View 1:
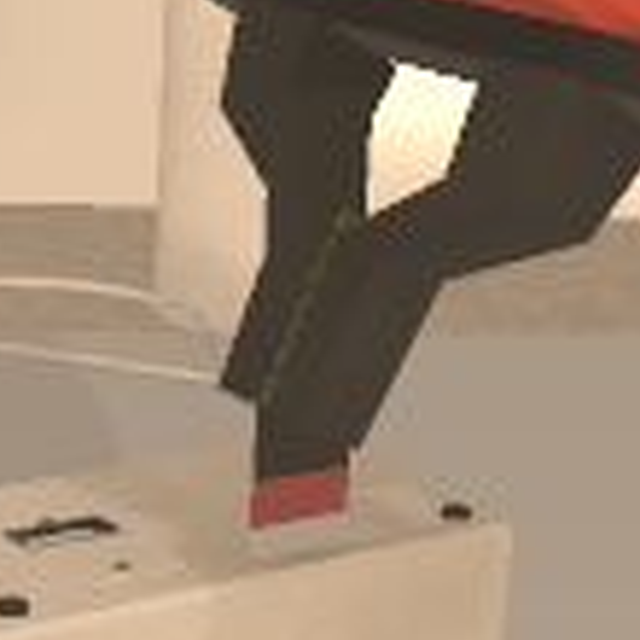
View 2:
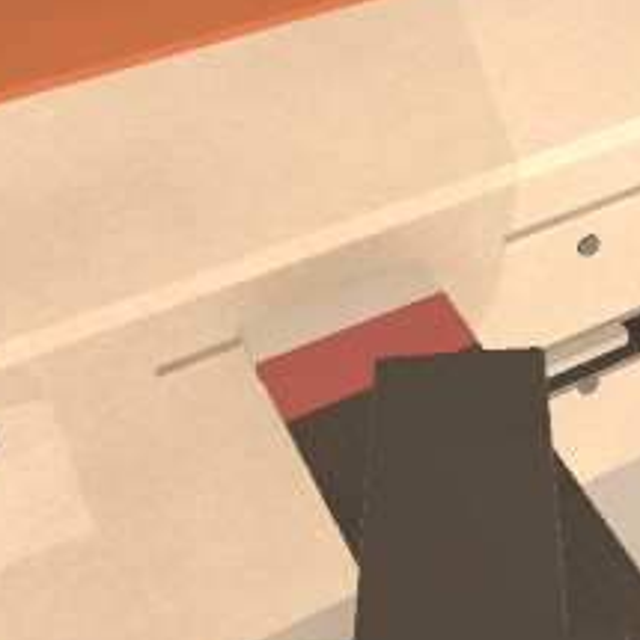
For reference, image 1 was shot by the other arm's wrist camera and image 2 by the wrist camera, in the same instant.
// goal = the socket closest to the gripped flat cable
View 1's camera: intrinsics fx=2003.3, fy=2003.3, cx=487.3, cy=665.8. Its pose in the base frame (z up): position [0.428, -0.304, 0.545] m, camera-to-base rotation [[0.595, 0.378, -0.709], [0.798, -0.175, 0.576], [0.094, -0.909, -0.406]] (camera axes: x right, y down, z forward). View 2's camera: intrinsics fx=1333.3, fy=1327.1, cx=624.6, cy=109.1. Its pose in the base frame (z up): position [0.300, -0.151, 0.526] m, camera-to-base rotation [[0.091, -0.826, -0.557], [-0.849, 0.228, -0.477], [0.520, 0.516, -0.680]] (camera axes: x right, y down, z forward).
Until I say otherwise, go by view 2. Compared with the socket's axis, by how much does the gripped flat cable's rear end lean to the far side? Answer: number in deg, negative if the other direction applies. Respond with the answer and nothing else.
+0.1
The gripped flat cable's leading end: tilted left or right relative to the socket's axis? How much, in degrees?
0.0 deg
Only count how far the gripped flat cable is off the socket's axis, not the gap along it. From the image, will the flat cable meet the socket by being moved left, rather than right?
Yes
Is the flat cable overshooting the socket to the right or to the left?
right
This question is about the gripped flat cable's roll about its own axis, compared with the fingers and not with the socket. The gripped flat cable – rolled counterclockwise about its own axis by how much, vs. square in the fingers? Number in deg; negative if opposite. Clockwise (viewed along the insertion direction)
0.0
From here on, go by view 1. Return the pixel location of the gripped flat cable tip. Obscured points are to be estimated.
(297, 549)
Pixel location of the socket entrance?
(324, 539)
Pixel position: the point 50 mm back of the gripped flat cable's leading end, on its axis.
(320, 142)
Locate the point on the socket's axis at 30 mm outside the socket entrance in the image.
(339, 307)
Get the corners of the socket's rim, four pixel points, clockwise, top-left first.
(274, 548), (367, 528), (372, 531), (279, 550)
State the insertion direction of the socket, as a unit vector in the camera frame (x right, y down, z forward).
[-0.09, 0.91, 0.41]
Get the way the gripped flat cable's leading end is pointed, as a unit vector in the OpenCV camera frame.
[-0.09, 0.91, 0.41]
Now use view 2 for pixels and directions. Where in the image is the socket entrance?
(262, 335)
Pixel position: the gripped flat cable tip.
(331, 294)
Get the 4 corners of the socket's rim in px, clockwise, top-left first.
(158, 369), (357, 294), (358, 304), (161, 379)
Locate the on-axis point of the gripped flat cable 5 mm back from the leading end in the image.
(357, 337)
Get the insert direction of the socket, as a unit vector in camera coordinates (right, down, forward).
[-0.52, -0.52, 0.68]
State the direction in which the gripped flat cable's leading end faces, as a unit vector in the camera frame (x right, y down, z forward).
[-0.52, -0.52, 0.68]
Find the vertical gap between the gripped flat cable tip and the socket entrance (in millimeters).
0.2 mm
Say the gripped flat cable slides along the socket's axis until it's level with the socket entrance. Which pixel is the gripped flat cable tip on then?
(331, 293)
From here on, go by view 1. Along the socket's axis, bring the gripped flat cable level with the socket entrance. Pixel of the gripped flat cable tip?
(297, 550)
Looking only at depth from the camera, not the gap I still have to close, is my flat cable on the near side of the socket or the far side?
It's on the near side.
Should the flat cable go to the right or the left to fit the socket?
It should go to the right.
